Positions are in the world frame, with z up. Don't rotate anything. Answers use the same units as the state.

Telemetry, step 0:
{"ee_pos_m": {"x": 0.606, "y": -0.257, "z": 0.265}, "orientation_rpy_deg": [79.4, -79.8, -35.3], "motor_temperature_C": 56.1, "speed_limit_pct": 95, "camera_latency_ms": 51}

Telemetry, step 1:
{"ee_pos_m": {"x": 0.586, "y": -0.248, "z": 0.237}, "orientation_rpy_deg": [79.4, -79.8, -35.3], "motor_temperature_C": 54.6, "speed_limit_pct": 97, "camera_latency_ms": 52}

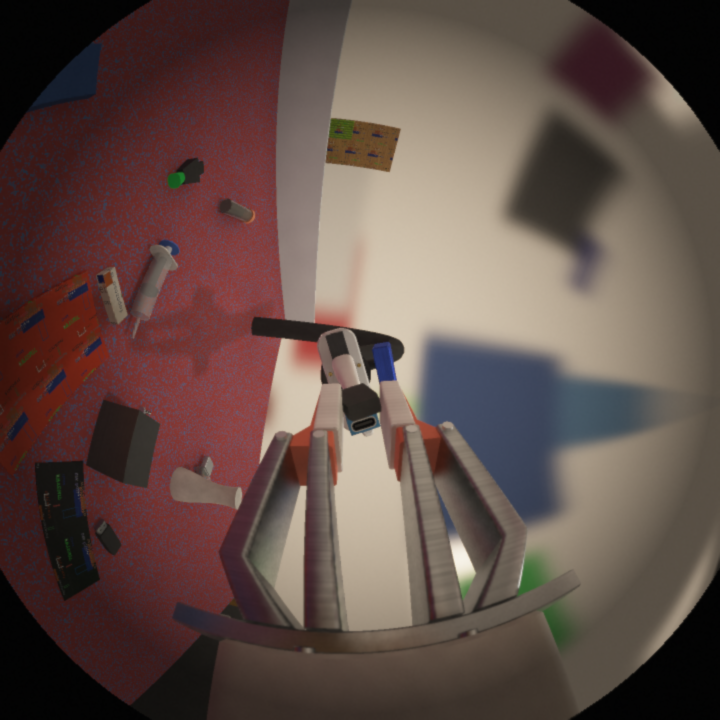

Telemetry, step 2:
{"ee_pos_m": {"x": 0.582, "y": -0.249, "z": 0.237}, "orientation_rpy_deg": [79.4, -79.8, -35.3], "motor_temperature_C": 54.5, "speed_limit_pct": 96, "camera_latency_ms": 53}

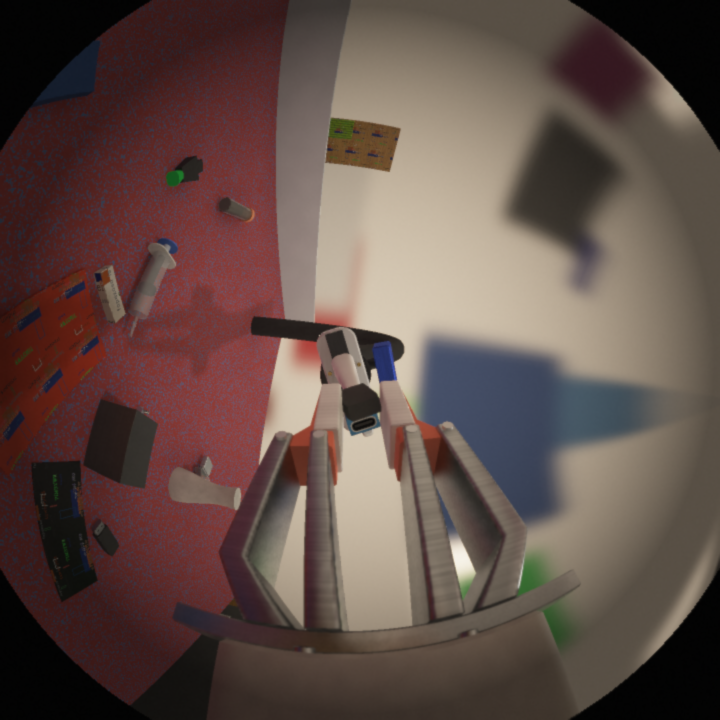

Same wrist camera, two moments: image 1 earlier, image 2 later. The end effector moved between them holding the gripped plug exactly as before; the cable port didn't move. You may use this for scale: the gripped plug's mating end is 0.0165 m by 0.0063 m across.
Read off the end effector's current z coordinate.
0.237 m
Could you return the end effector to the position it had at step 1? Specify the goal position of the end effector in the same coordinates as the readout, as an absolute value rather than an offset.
{"x": 0.586, "y": -0.248, "z": 0.237}
